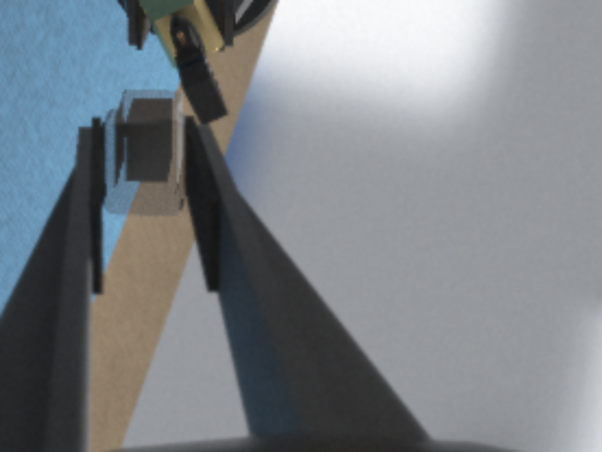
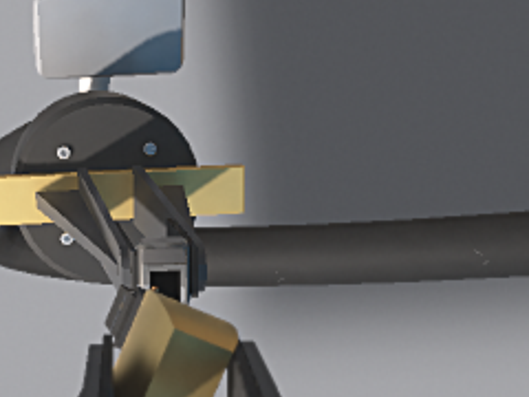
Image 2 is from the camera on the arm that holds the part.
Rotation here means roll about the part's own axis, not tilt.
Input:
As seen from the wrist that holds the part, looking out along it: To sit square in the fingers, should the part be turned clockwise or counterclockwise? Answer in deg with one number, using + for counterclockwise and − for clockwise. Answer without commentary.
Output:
+25
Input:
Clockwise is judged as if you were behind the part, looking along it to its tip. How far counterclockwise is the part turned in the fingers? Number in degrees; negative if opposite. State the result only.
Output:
-25
